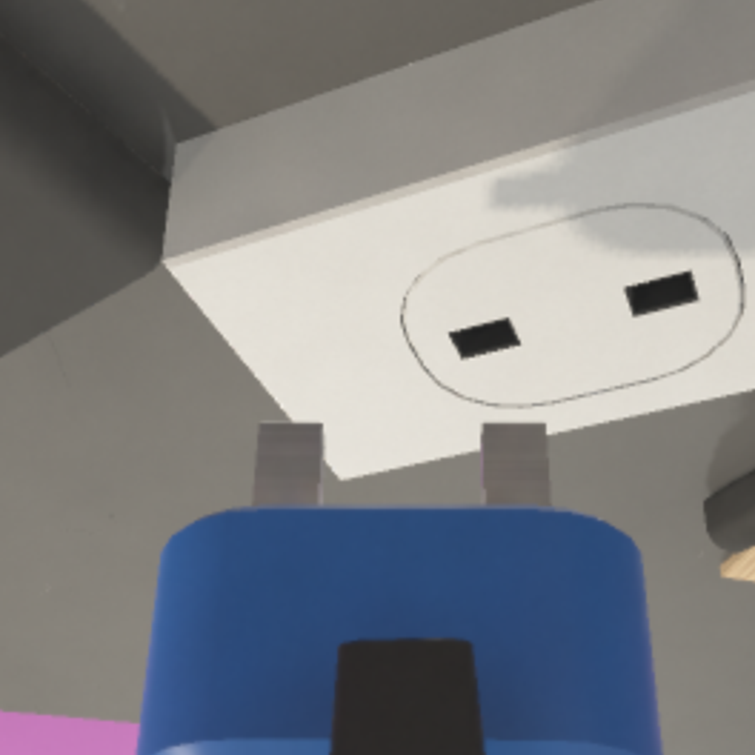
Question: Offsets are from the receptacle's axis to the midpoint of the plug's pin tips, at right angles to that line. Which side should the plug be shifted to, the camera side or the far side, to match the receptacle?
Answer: The far side, 16.3 mm.
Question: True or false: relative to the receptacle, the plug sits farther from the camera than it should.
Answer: False
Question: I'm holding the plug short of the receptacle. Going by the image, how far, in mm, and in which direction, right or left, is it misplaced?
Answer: 19.0 mm, left
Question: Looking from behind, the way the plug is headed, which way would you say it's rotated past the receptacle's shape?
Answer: Clockwise.
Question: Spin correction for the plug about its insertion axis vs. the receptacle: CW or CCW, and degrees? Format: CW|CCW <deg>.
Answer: CCW 21
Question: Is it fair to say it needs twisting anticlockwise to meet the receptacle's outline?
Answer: Yes
